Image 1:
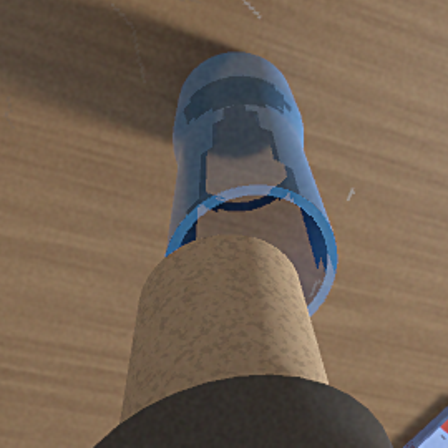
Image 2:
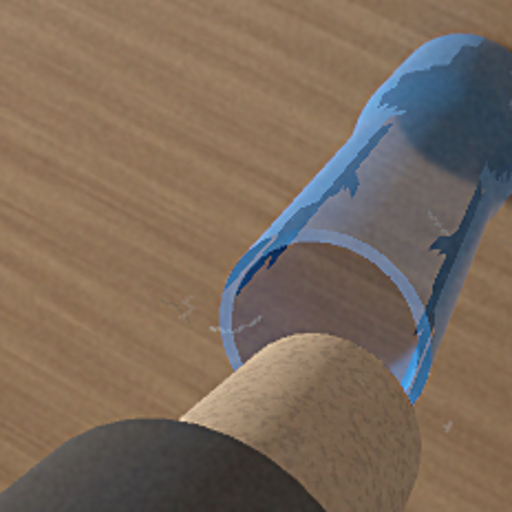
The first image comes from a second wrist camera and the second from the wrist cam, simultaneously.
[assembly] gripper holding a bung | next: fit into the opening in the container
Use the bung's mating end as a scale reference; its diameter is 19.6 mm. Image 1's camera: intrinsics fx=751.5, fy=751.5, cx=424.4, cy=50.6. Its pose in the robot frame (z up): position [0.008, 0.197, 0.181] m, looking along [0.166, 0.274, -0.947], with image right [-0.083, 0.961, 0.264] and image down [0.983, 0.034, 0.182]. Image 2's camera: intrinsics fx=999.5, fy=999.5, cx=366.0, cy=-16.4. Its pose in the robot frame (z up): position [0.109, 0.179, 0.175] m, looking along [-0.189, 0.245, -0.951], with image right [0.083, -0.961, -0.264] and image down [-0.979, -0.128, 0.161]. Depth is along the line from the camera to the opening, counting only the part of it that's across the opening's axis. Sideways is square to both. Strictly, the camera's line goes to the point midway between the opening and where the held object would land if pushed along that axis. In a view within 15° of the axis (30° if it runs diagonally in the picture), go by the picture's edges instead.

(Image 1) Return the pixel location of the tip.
(221, 303)
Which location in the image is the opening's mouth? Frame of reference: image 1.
(253, 265)
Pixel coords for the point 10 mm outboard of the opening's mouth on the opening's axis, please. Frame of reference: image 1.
(257, 302)
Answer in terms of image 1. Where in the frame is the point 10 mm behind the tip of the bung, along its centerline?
(225, 362)
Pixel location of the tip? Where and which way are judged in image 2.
(321, 434)
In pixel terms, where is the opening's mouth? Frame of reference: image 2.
(322, 334)
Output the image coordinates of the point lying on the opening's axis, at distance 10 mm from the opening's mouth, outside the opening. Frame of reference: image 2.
(289, 388)
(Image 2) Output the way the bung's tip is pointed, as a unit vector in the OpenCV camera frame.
[0.28, -0.02, 0.96]
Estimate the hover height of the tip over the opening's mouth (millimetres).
12.9
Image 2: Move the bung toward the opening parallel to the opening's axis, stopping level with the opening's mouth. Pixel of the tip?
(360, 359)
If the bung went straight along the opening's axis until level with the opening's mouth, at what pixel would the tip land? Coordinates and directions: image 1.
(221, 254)
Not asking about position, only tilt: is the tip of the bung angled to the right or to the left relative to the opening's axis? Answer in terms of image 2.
right
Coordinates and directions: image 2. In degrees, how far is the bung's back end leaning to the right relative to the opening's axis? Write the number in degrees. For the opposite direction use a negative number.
-5
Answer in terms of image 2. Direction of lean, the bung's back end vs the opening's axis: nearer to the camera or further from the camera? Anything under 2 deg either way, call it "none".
nearer
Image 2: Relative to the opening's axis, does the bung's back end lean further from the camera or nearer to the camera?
nearer
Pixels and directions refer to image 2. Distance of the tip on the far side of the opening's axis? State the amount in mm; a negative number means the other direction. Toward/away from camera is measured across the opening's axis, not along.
0.1
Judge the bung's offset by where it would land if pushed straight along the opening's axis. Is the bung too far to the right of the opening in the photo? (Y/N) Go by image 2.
Y
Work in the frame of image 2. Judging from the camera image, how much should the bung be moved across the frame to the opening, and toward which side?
4.6 mm toward the left
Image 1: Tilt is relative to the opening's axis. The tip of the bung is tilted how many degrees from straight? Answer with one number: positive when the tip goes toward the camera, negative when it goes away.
+8°
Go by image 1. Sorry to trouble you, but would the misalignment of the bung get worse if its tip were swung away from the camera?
No
